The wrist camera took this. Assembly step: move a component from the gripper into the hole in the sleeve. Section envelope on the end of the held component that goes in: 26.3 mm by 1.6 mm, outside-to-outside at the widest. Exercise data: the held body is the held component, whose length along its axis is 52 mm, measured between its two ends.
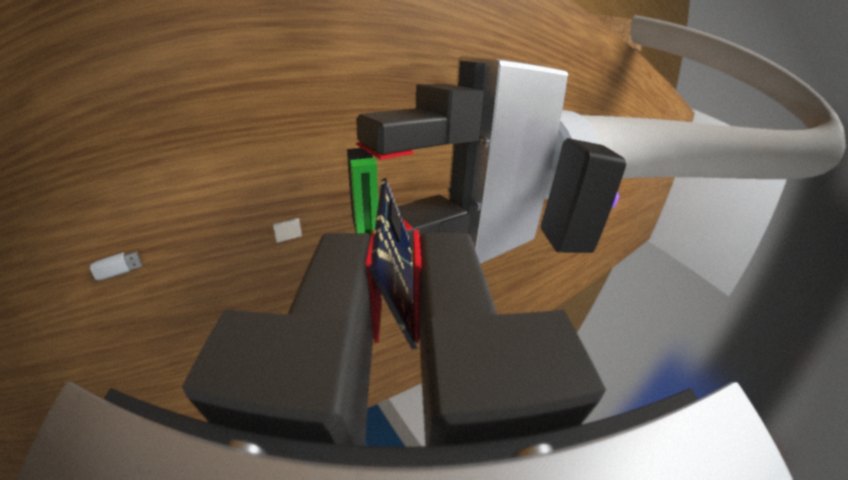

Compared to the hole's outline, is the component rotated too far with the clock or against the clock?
against
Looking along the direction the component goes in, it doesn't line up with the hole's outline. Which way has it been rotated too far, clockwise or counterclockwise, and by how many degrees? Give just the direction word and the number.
counterclockwise 19
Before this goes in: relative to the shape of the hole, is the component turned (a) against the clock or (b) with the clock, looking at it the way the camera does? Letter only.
a
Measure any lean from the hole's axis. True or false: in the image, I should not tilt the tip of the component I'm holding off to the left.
False
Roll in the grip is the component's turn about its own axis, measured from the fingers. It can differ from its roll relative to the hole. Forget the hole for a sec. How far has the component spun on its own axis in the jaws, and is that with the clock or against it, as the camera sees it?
19 degrees against the clock
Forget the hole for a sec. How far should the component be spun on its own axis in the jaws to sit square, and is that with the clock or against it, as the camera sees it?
19 degrees with the clock
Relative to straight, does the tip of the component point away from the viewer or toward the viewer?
away
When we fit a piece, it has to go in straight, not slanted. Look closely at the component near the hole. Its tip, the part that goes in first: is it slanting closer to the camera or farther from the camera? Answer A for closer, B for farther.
B
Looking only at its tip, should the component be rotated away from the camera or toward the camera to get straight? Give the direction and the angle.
Toward the camera, 7°
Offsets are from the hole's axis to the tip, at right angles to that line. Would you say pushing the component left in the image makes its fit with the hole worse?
No
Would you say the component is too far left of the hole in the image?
No
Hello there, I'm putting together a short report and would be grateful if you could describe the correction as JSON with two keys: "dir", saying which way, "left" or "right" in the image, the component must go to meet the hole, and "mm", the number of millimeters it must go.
{"dir": "left", "mm": 9.4}
